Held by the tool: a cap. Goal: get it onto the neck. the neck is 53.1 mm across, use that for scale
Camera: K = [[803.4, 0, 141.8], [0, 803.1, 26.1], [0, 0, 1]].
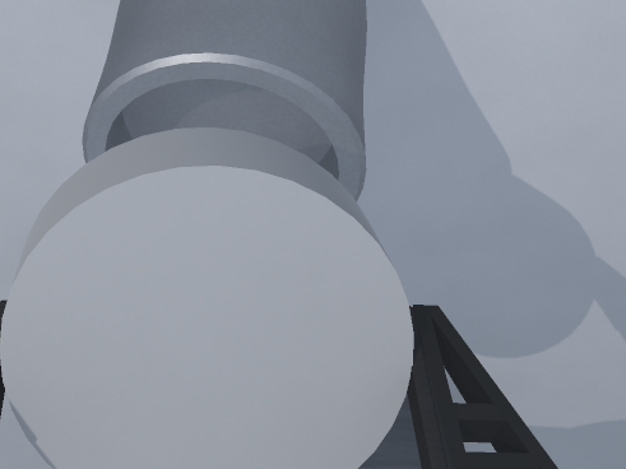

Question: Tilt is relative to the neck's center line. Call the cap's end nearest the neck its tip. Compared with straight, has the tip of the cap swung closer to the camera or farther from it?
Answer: farther
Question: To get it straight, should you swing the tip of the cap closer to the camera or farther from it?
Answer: closer
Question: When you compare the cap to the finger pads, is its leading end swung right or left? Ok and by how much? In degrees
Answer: left, 3 deg
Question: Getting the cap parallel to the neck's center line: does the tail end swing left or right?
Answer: left
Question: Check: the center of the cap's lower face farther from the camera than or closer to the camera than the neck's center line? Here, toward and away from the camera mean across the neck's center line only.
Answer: closer
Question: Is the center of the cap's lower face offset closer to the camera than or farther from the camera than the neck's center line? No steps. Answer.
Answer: closer
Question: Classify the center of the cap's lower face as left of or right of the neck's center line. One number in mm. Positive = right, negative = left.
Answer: 0
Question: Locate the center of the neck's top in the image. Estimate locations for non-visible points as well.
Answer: (219, 168)
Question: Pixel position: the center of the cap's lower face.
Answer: (200, 299)
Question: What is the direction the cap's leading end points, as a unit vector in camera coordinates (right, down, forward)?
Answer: [0.01, -0.24, 0.97]
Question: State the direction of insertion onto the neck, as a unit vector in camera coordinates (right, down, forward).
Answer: [0.18, -0.59, 0.79]
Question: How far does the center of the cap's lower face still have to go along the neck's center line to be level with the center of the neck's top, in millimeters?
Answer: 30 mm
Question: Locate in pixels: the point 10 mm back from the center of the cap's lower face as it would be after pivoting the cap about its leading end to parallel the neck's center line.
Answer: (191, 358)
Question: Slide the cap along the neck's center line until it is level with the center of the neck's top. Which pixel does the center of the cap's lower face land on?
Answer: (220, 159)
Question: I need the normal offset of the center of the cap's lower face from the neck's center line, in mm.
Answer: 2 mm
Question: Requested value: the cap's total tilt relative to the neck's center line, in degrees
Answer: 25 deg
